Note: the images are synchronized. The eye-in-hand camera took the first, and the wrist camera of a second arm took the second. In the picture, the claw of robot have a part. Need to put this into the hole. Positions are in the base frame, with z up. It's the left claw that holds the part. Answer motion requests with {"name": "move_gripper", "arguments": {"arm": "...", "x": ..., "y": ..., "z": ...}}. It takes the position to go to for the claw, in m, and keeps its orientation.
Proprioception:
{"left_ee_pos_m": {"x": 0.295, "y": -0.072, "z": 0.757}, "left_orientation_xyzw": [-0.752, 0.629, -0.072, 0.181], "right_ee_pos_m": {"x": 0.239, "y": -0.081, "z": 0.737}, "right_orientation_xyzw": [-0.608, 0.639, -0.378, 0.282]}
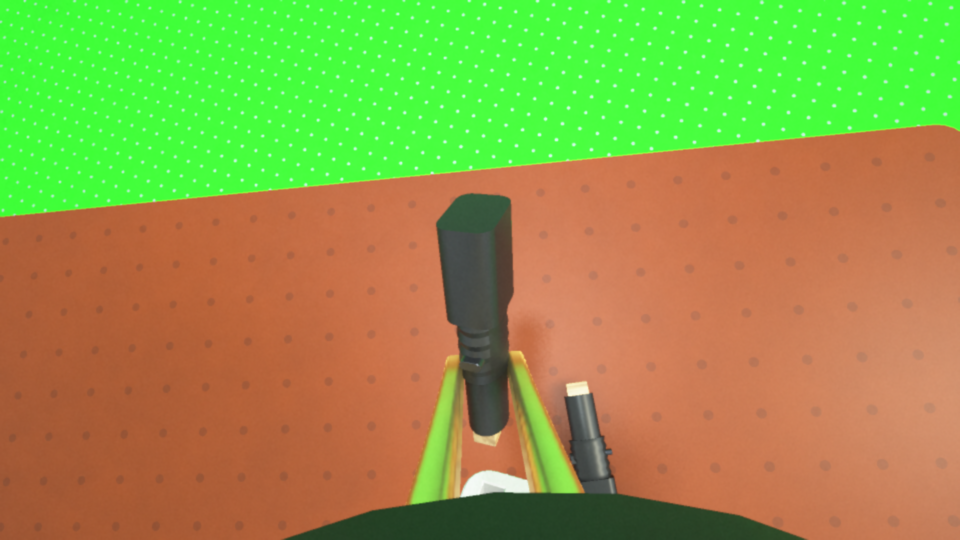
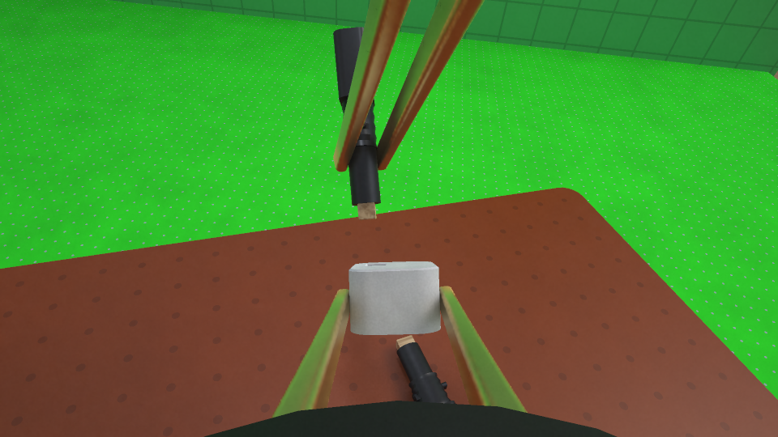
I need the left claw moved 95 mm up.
{"name": "move_gripper", "arguments": {"arm": "left", "x": 0.295, "y": -0.072, "z": 0.852}}
